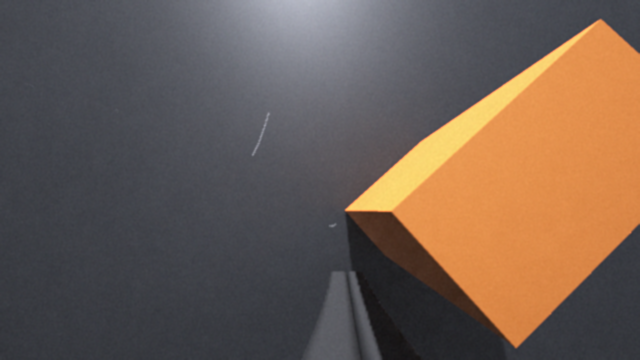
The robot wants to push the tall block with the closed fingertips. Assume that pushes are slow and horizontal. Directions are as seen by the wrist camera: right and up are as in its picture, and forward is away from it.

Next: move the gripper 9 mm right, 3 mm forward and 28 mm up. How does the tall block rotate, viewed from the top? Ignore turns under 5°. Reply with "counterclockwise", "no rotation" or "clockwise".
clockwise

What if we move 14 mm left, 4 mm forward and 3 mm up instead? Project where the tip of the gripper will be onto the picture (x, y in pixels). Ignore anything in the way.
[310, 275]

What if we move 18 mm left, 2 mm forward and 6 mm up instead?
[301, 271]
